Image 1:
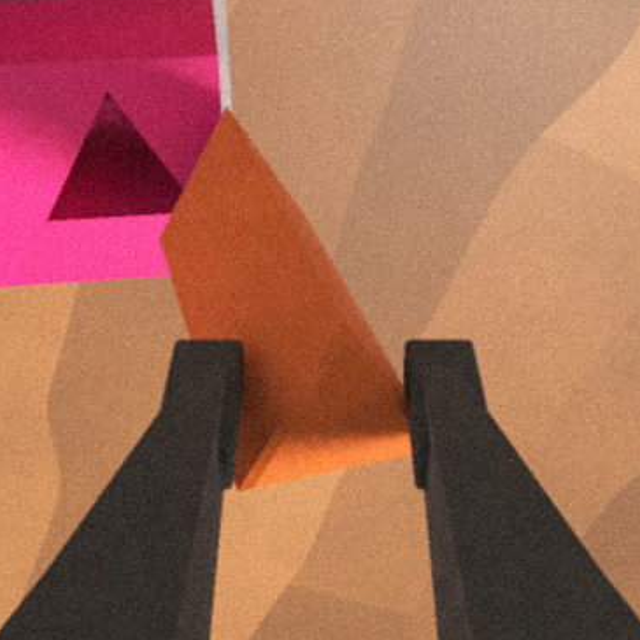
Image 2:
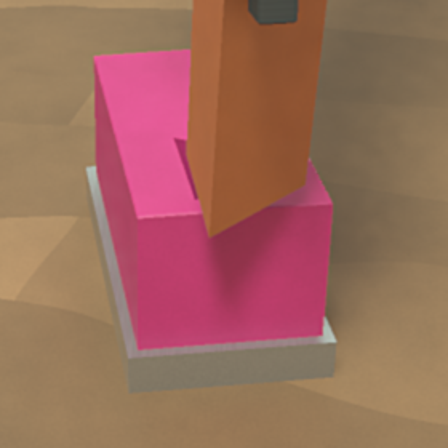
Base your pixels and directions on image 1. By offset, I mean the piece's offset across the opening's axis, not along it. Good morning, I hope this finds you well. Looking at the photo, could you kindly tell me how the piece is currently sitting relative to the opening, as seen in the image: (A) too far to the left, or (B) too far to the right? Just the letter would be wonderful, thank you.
B
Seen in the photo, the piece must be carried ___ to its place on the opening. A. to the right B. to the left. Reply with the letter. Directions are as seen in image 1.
B
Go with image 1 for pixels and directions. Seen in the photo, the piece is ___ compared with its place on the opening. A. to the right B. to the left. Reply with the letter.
A
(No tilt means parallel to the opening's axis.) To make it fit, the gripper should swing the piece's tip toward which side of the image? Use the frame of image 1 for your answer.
Right
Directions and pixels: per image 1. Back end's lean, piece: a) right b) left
a
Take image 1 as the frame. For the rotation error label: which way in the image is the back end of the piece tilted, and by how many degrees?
Right, 10°
